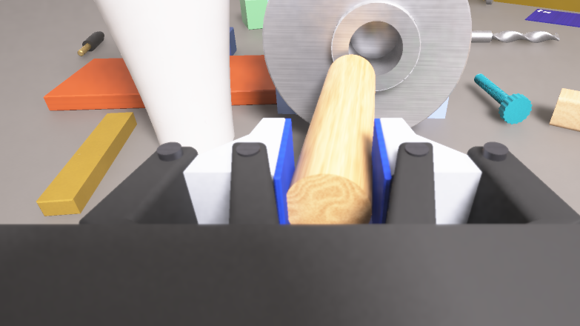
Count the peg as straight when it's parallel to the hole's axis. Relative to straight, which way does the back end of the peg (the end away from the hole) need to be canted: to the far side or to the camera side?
Far side
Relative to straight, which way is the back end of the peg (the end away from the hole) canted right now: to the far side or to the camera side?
Camera side
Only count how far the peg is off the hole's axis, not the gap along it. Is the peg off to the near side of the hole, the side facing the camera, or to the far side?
far
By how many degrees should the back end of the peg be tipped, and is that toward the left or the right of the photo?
2.1°, toward the right.
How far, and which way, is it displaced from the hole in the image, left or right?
9 mm left
